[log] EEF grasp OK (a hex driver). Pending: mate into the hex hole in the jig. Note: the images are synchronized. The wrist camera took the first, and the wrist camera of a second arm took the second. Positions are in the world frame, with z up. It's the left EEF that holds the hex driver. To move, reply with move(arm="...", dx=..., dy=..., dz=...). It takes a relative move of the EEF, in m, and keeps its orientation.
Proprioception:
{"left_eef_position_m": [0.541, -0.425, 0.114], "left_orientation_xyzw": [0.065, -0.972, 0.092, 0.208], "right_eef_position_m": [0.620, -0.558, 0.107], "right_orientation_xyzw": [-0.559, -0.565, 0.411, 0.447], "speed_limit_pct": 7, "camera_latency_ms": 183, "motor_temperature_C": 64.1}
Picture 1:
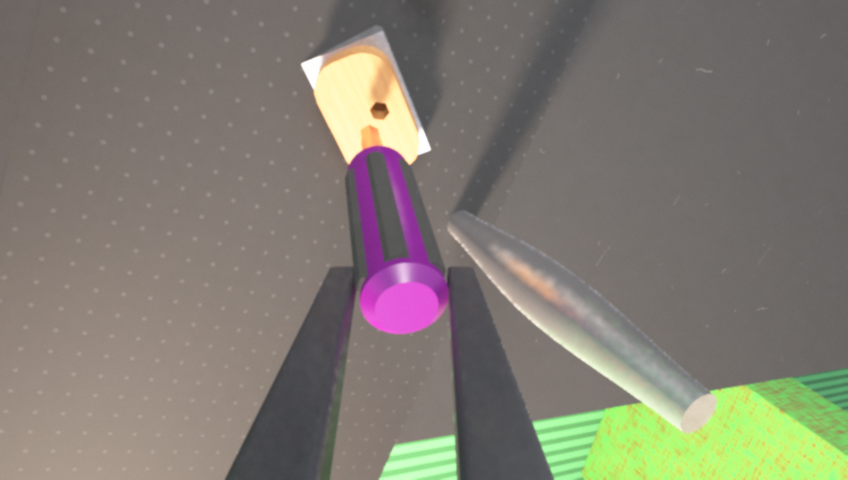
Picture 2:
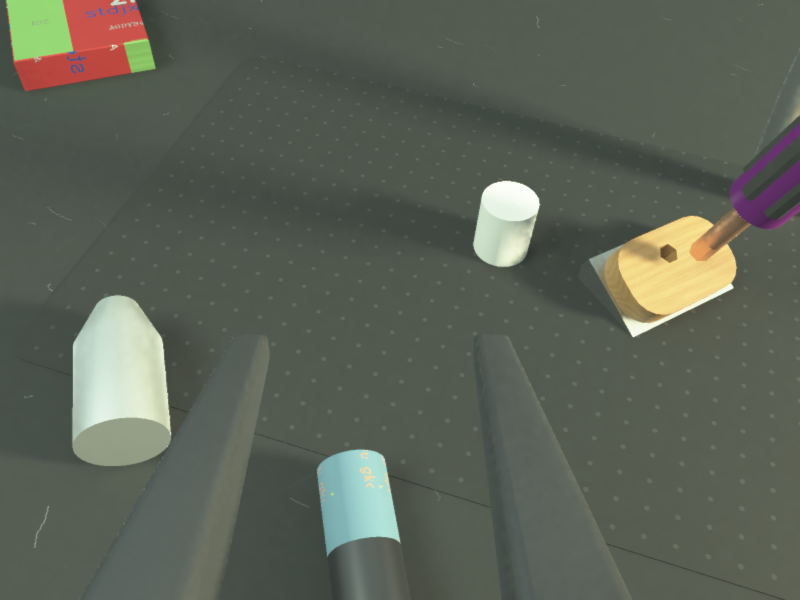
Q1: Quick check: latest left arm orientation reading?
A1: [0.065, -0.972, 0.092, 0.208]
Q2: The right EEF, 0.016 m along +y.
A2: move(arm="right", dx=0.000, dy=0.016, dz=0.000)
